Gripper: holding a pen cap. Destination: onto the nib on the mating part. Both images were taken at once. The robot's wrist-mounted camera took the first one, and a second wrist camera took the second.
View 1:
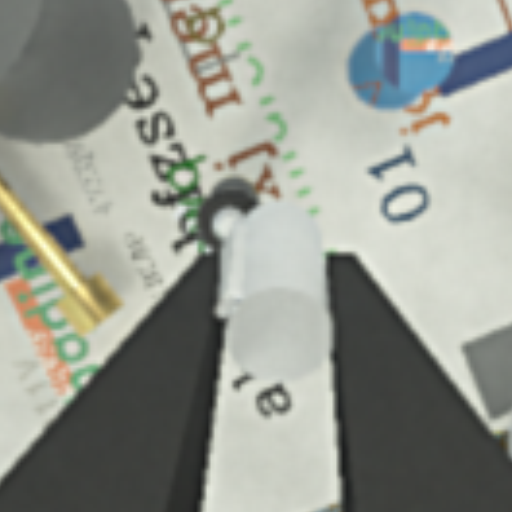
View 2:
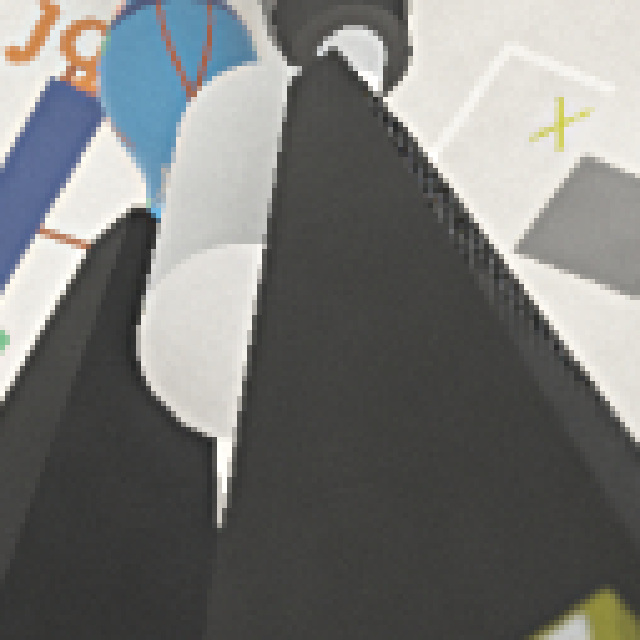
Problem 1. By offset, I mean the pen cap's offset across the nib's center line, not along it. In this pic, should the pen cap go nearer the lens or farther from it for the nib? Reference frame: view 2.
Nearer
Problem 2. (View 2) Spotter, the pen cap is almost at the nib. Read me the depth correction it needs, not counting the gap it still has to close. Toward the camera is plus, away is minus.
+2 mm
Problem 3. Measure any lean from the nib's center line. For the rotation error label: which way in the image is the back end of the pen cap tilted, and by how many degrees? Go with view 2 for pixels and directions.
Left, 5°
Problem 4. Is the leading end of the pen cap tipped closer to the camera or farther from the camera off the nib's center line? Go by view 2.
Farther
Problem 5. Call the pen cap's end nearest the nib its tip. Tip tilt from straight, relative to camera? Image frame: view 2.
15° away from the camera.
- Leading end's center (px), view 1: [279, 241]
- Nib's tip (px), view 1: [229, 226]
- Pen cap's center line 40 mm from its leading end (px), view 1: [279, 333]
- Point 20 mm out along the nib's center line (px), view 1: [227, 235]
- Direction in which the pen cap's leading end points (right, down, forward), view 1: [-0.05, -0.39, 0.92]
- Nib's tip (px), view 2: [359, 88]
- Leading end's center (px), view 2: [266, 145]
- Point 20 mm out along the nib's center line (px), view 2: [394, 214]
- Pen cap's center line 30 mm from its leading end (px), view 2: [255, 282]
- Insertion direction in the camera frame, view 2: [-0.15, -0.59, 0.80]
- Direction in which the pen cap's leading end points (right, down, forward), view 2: [-0.01, -0.38, 0.93]
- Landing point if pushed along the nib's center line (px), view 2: [263, 129]
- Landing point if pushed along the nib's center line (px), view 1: [278, 240]
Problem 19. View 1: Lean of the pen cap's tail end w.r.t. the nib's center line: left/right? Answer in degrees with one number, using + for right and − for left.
-2
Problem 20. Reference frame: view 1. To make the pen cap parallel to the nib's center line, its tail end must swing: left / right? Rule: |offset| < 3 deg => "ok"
ok
